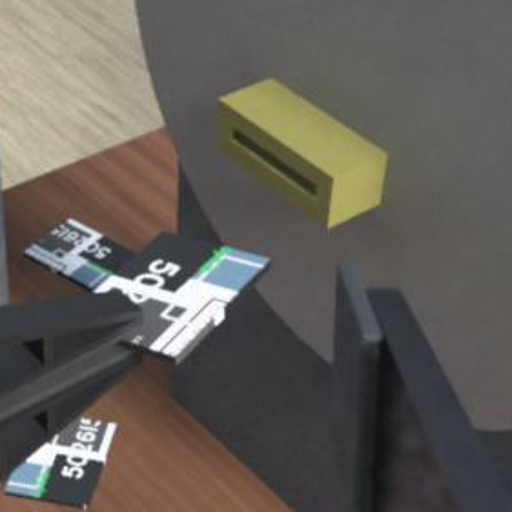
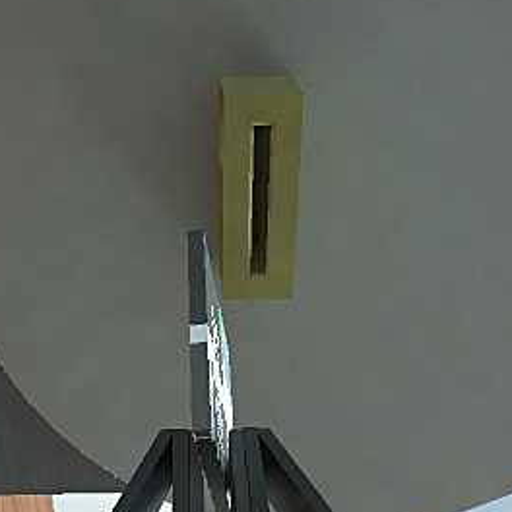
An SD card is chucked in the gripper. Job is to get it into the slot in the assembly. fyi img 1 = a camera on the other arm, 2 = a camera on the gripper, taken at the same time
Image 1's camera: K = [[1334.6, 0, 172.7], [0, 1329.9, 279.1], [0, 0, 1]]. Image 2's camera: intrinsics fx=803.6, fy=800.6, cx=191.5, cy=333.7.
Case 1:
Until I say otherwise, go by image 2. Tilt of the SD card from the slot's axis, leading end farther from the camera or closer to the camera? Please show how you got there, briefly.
Leading end at [209, 293]
30 mm back along its center line: [217, 475]
If it were straight, that would be at [218, 413]
The difference has a component of 70.1 px farther from the camera
At about 7.2 px/mm, that's 70.1 / 7.2 = 9.7 mm
Its tail end leans asin(9.7 / 30) = 19° that way, so its leading end points closer to the camera
Final answer: closer
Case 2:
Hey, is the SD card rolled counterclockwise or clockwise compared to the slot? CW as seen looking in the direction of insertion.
counterclockwise
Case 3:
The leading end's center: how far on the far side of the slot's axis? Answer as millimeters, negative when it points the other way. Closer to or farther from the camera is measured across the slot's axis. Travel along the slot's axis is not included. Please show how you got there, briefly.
Image 2: leading end at [209, 293], slot at [260, 203]
Image 1: leading end at [216, 248], slot at [271, 162]
Let g be the gap along the axis, d the offset away from image 2's camera, and s the offset to the right in image 2
s ≈ -9.7 mm
In image 2 it looks 10.1 mm out along the axis: 0.35 g + 0.93 d + 0.1 s = 10.1
In image 1 it looks 16.0 mm out along the axis: 0.82 g - 0.47 d - 0.32 s = 16.0
Solving: g = 18.5 mm, d = 4.9 mm
Final answer: 4.9
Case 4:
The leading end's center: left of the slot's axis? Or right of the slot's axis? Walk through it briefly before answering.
Leading end at [209, 293], slot at [260, 203]
Gap along the axis ≈ 18.6 mm
Pushed straight in, it lands at [205, 243]
Its miss has a component of 60.8 px left
Scale that way ≈ 6.29 px/mm
Offset = 60.8 / 6.29 = 9.7 mm
Final answer: left
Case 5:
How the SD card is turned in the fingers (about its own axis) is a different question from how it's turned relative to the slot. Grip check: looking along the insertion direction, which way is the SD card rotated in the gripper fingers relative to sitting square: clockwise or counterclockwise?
Counterclockwise
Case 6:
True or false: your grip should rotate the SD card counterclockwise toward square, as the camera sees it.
False
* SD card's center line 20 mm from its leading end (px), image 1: [157, 305]
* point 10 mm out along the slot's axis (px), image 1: [231, 179]
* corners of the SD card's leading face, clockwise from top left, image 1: [163, 230], [271, 258], [271, 267], [164, 239]
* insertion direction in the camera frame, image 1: [0.79, -0.37, 0.48]
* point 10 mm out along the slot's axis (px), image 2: [266, 226]
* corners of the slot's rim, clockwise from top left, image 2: [254, 126], [271, 126], [266, 274], [250, 274]
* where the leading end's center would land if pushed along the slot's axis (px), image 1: [290, 214]
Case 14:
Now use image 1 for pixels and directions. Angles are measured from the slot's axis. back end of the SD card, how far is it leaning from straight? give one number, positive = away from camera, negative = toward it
-14°
